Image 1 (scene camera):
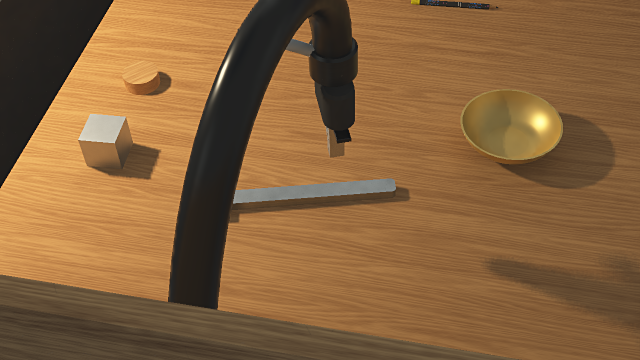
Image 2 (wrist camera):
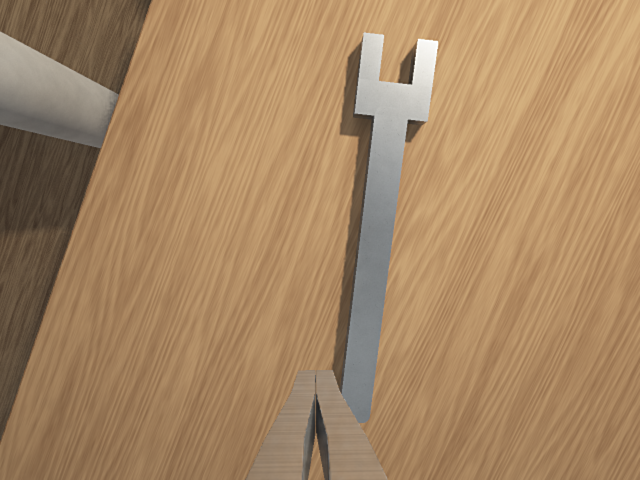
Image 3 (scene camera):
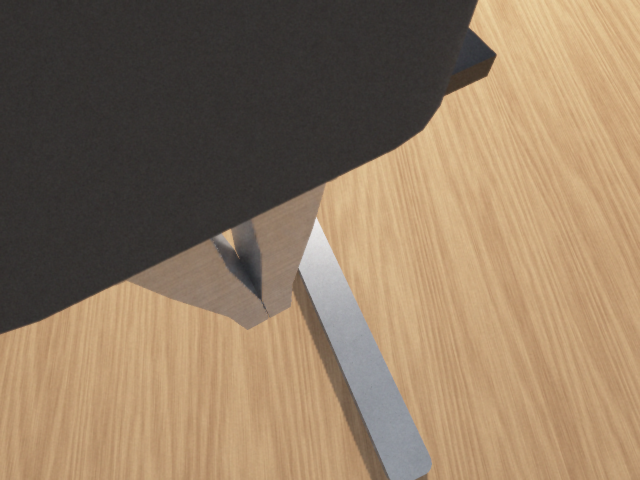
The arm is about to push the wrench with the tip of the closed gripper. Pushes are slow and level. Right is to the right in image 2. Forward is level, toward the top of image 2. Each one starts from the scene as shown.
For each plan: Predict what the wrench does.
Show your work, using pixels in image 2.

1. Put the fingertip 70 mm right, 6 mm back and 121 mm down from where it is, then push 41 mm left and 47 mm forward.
Center of mass: (376, 221)
Path: (404, 317) to (352, 257)
Looking along the push, its line passes 32 mm left of the center of mass.
Pushing on the left turns it clockwise.
Answer: It slides, and turns clockwise by about 15° (seen from above).

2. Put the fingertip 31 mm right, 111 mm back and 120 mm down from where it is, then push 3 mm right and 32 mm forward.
Center of mass: (376, 221)
Path: (354, 446) to (358, 407)
Looking along the push, its line passes 1 mm right of the center of mass.
That leaves almost no lever to turn it.
Answer: It slides along with almost no turn.
